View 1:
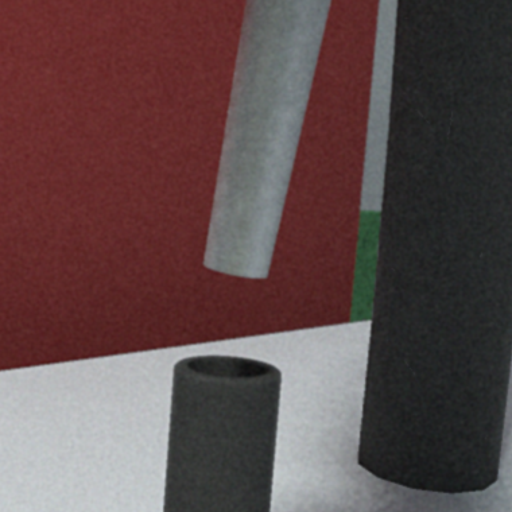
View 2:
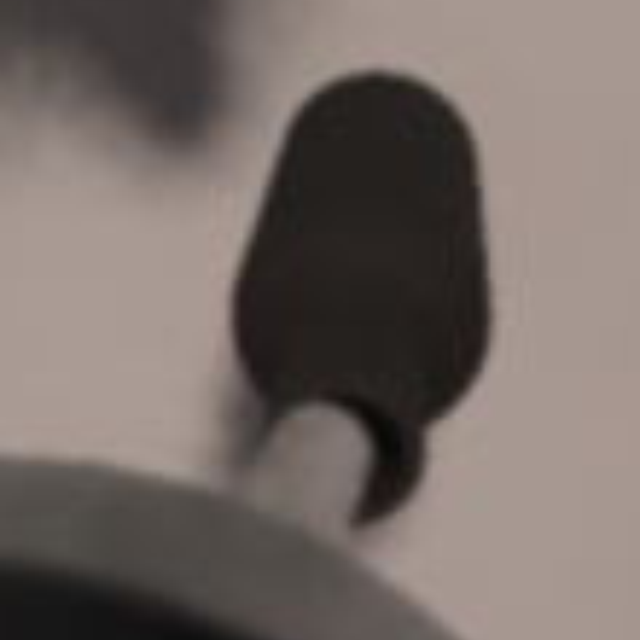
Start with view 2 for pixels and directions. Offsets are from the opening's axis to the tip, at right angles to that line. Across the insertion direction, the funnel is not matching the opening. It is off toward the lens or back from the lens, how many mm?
Toward the lens, 6.2 mm.
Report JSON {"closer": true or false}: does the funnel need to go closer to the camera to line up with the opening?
{"closer": false}
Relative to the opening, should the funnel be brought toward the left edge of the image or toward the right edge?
It should be brought toward the right edge.
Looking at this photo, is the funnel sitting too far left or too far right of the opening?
It's sitting too far left.
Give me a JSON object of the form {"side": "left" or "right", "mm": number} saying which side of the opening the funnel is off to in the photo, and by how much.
{"side": "left", "mm": 2.1}
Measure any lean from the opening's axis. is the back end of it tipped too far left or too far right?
left
